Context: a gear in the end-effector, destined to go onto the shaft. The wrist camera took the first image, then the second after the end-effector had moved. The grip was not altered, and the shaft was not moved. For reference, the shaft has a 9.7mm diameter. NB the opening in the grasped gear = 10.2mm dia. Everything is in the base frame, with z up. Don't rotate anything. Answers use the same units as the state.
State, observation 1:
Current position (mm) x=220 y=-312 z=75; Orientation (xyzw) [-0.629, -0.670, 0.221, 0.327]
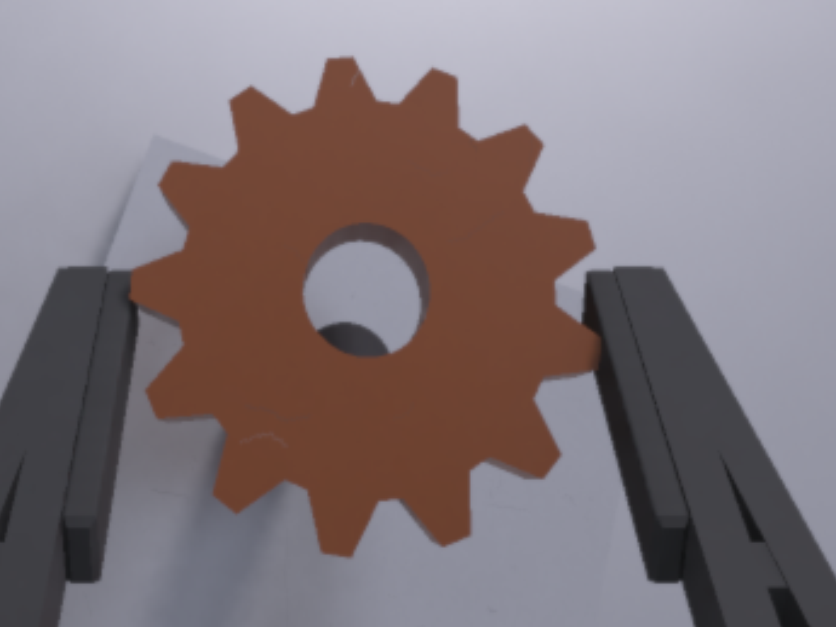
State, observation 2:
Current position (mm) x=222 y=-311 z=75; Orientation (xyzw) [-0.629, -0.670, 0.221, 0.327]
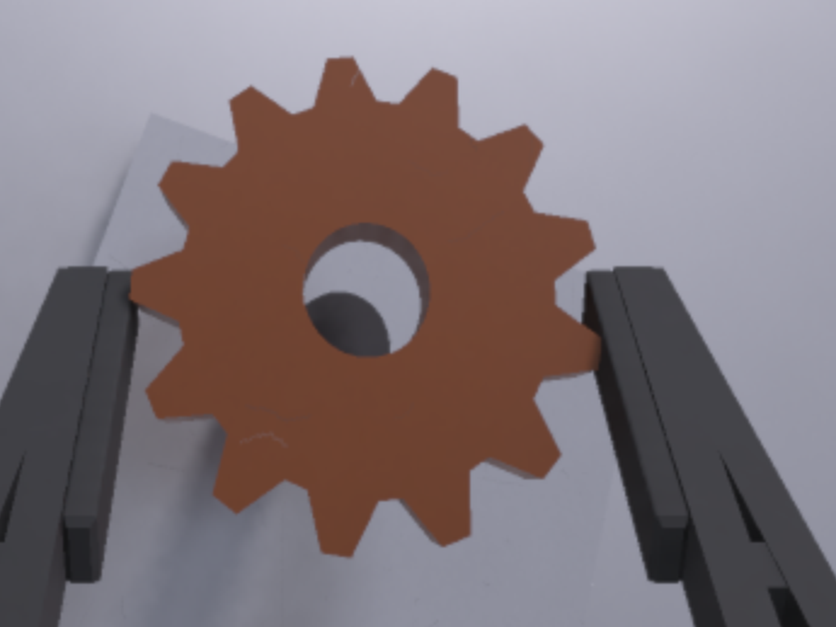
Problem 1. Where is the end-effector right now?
x=222 y=-311 z=75
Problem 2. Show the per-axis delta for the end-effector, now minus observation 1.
x=2 y=1 z=0
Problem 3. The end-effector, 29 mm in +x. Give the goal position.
x=251 y=-311 z=75
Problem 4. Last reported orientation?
[-0.629, -0.670, 0.221, 0.327]
